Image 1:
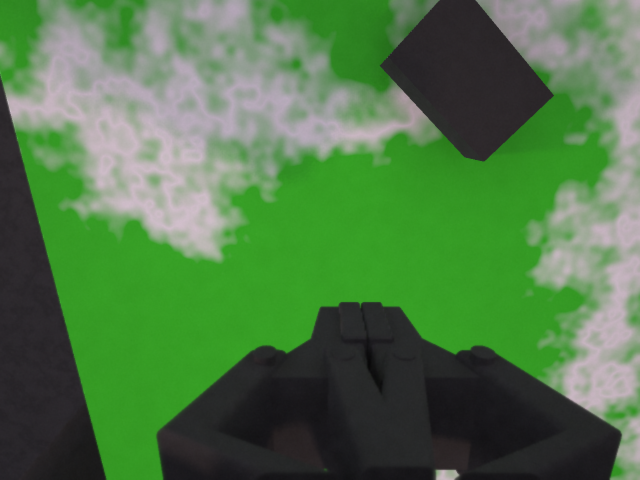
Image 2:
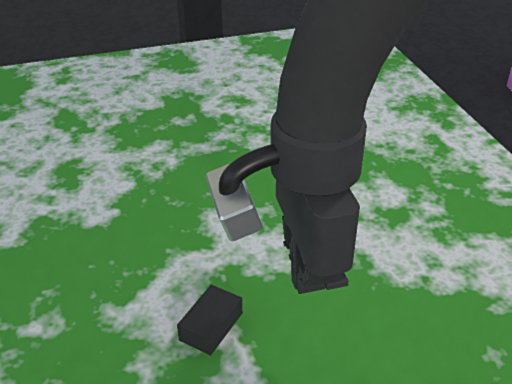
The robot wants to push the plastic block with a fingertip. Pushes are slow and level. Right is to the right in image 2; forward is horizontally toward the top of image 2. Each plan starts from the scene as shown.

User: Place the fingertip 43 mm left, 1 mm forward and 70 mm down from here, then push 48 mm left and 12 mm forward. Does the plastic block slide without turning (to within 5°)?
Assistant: No.

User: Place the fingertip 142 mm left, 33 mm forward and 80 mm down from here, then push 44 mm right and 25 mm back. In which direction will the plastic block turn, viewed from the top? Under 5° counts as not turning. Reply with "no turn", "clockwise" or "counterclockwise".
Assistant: counterclockwise

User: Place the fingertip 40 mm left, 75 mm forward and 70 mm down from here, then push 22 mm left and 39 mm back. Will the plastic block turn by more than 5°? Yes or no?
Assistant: Yes

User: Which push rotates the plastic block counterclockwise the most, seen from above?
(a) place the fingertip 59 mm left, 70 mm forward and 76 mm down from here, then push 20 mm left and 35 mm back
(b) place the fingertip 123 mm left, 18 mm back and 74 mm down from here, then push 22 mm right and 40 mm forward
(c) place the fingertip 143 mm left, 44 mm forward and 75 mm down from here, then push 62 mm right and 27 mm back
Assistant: (c)

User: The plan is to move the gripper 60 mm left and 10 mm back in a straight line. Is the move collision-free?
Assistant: Yes

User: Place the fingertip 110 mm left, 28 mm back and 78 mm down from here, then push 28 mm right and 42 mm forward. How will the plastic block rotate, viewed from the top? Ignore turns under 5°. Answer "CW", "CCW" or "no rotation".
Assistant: CCW

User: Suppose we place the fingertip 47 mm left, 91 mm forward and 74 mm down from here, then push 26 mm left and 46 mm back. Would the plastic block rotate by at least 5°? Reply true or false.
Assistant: false

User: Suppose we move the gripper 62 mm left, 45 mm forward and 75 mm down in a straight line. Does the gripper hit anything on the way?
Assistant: Yes

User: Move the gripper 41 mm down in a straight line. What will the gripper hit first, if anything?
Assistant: Nothing
